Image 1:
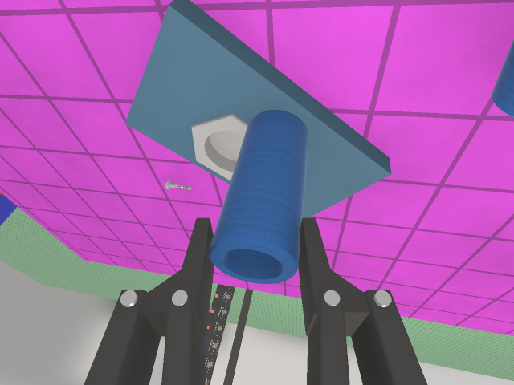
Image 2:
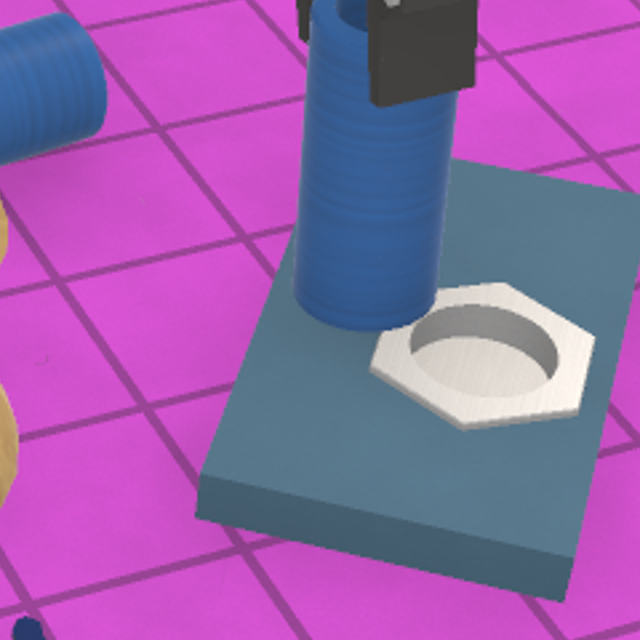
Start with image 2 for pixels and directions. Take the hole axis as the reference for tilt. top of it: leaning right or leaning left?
left
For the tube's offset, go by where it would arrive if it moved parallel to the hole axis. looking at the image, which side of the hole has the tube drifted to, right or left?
left
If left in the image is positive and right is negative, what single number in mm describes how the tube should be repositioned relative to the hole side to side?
-29.8 mm
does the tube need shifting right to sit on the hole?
yes
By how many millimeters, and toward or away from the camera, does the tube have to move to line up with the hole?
14.3 mm toward the camera.
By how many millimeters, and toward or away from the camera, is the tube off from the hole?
14.3 mm away from the camera.
